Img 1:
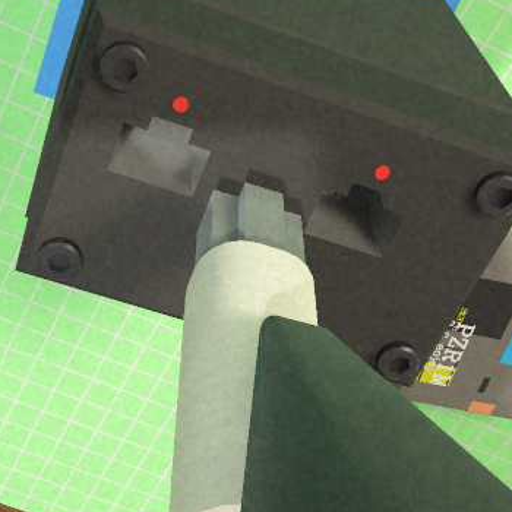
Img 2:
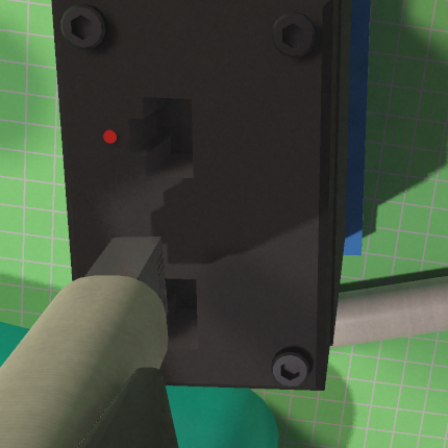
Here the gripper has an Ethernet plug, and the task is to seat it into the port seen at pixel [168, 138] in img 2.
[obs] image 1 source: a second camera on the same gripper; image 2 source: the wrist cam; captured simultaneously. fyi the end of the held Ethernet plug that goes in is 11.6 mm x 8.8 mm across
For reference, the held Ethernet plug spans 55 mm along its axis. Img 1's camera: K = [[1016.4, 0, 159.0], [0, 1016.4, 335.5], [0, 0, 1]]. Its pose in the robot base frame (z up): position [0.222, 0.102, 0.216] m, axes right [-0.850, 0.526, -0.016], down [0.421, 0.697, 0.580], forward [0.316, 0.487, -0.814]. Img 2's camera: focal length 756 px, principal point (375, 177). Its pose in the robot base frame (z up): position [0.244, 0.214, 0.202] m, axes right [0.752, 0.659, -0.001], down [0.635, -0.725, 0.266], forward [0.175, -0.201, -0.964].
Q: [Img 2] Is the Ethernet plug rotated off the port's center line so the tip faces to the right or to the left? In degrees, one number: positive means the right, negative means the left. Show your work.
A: Tip at (141, 274)
30 mm back along its center line: (71, 395)
If it were straight, that would be at (55, 387)
The difference has a component of 15.0 px to the right
At about 9.62 px/mm, that's 15.0 / 9.62 = 1.6 mm
Its back end leans asin(1.6 / 30) = 3° that way, so its tip points to the left
Answer: -3

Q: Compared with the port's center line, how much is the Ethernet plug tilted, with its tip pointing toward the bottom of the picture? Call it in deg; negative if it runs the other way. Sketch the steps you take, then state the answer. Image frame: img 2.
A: Tip at (141, 274)
30 mm back along its center line: (71, 395)
If it were straight, that would be at (55, 387)
The difference has a component of 9.2 px toward the bottom of the picture
At about 8.61 px/mm, that's 9.2 / 8.61 = 1.1 mm
Its back end leans asin(1.1 / 30) = 2° that way, so its tip points toward the top of the picture
Answer: -2

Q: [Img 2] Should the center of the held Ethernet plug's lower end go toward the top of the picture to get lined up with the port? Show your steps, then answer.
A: Tip at (141, 274), port at (168, 138)
Gap along the axis ≈ 12.0 mm
Pushed straight in, it lands at (164, 244)
Its miss has a component of 106.4 px toward the bottom of the picture
Scale that way ≈ 6.23 px/mm
Offset = 106.4 / 6.23 = 17.1 mm
Answer: yes

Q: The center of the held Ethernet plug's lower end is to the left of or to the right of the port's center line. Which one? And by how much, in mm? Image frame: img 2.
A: left, 1.8 mm

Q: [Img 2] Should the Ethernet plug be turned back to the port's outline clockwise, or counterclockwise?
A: clockwise

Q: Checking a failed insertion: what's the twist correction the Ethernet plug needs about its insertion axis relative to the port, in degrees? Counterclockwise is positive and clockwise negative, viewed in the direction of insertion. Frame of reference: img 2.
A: -2°

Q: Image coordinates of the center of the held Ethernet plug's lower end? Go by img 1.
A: (248, 223)

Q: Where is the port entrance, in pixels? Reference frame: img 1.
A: (354, 224)

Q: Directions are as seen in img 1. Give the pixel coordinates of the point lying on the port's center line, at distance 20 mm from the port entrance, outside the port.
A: (376, 303)

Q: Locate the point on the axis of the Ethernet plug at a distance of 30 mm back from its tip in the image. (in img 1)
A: (249, 374)

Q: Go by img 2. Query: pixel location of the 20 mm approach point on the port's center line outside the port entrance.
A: (126, 172)

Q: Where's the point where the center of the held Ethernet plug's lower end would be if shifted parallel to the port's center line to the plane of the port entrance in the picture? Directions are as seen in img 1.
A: (243, 180)
